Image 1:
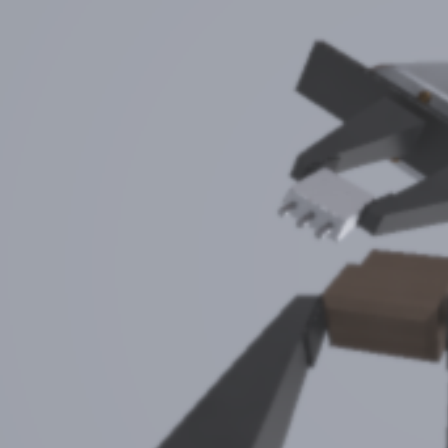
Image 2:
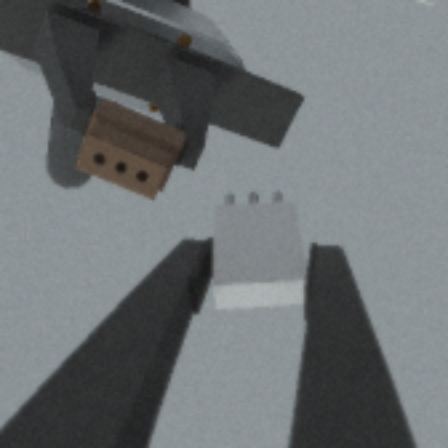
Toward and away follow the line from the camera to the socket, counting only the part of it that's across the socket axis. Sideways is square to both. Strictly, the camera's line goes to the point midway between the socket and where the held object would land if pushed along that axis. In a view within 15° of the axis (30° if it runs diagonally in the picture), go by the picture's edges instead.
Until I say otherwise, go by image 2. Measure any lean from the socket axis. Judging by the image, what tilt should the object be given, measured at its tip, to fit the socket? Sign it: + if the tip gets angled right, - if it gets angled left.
3°
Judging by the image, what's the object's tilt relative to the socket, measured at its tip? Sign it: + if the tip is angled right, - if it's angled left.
-3°
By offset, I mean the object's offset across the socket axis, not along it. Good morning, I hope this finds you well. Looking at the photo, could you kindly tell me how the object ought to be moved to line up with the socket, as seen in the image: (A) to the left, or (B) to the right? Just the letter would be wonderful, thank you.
A
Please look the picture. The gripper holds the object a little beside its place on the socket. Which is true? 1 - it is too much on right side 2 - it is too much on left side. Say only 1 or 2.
1
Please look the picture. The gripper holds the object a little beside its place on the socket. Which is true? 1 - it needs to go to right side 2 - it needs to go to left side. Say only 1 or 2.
2
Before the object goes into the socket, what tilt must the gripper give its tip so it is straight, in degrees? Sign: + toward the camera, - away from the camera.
-9°
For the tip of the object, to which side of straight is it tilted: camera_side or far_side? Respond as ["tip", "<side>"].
["tip", "camera_side"]
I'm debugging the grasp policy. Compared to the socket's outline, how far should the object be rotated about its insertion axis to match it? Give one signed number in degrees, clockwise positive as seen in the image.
27°
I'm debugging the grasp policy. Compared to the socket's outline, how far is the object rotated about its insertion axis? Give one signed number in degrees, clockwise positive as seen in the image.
-27°
